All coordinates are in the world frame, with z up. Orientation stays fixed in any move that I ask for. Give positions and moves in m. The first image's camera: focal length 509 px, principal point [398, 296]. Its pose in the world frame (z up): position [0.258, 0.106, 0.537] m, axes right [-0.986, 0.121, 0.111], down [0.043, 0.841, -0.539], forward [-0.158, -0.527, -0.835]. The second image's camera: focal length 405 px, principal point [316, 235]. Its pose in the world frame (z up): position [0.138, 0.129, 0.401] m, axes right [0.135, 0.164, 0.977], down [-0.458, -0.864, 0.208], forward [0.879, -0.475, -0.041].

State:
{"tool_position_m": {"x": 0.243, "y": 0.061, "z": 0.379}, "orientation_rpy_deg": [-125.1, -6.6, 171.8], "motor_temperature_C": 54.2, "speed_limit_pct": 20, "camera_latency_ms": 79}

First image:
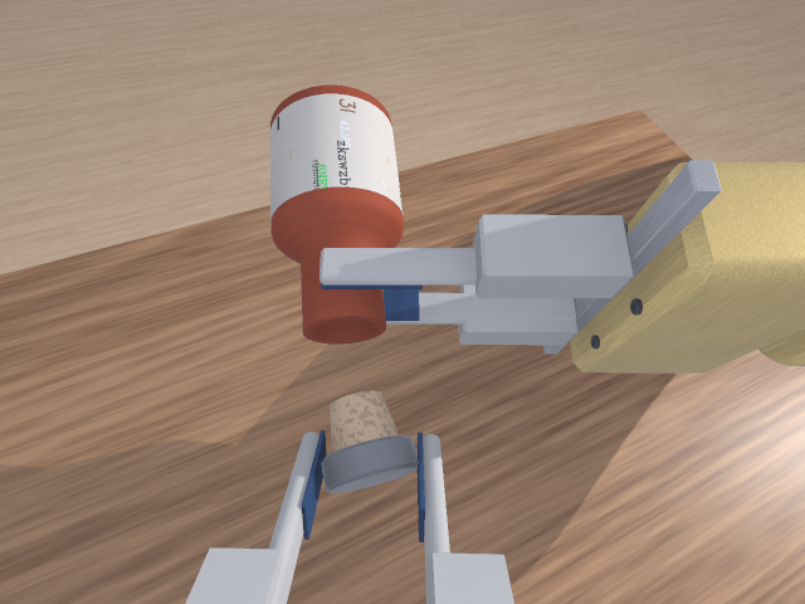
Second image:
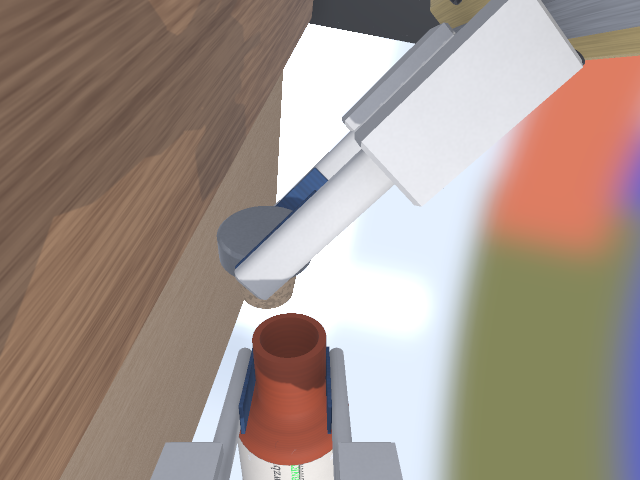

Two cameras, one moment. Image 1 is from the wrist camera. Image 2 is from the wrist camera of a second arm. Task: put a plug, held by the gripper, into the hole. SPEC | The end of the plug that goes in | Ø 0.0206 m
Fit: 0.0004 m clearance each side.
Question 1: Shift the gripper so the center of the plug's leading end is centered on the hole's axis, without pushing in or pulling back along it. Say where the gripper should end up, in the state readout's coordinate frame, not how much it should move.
{"x": 0.245, "y": 0.062, "z": 0.385}
